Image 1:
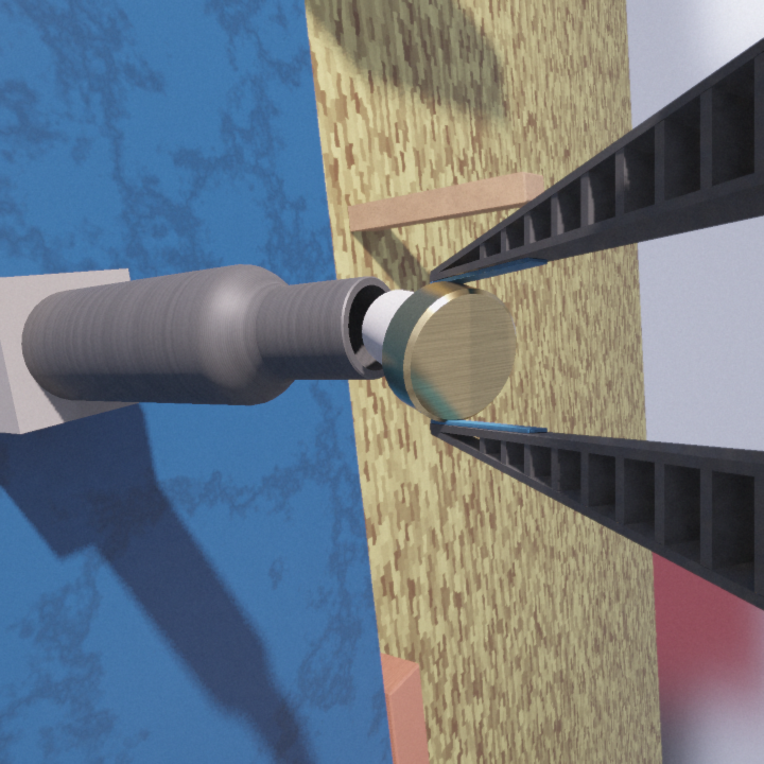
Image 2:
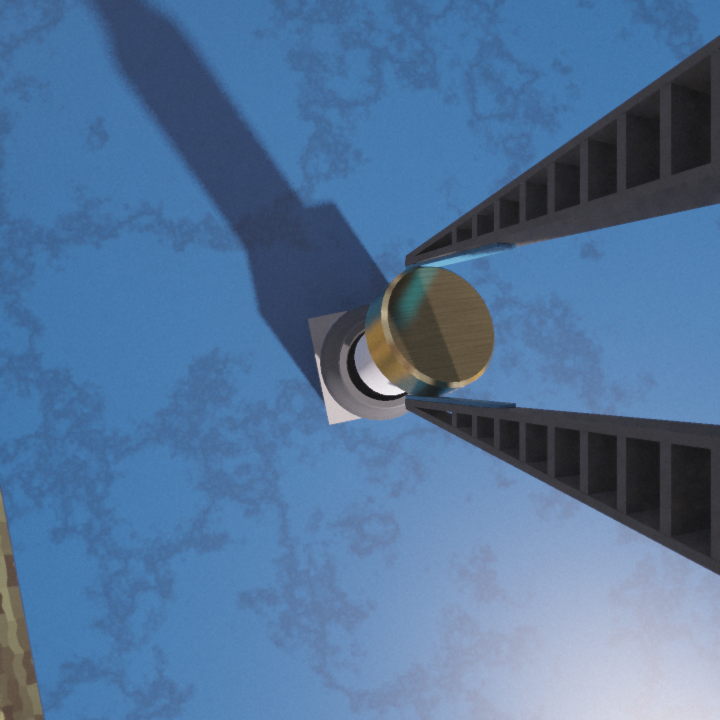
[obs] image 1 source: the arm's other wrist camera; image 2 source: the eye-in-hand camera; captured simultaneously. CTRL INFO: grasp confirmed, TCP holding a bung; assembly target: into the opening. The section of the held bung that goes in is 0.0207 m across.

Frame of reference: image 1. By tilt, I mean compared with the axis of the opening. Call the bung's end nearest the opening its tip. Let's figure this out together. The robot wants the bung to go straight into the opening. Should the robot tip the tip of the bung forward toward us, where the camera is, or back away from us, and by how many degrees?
Forward toward us, 25 degrees.
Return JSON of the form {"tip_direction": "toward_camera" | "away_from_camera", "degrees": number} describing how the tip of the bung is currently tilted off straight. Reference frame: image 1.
{"tip_direction": "away_from_camera", "degrees": 25}
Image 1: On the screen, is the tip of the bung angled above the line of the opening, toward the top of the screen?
Yes
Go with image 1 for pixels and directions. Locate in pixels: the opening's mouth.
(374, 328)
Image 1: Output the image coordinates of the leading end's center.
(395, 327)
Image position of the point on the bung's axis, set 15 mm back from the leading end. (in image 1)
(429, 342)
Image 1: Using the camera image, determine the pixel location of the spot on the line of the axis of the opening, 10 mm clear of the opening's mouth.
(408, 326)
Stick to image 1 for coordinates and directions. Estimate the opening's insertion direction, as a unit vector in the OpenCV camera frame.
[-0.82, 0.00, 0.58]
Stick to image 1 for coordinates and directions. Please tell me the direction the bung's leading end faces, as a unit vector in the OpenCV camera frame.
[-0.49, -0.29, 0.82]
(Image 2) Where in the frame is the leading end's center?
(386, 361)
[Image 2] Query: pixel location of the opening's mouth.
(385, 361)
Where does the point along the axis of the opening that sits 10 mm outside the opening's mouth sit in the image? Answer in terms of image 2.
(387, 361)
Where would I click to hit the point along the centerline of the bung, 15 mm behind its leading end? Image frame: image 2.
(413, 342)
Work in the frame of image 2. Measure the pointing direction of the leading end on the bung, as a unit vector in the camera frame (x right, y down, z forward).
[-0.39, 0.29, 0.87]
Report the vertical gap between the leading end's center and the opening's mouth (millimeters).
6.1 mm
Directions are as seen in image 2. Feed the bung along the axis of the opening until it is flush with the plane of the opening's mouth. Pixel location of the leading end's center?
(385, 361)
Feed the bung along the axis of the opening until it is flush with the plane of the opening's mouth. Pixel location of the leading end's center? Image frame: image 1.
(374, 328)
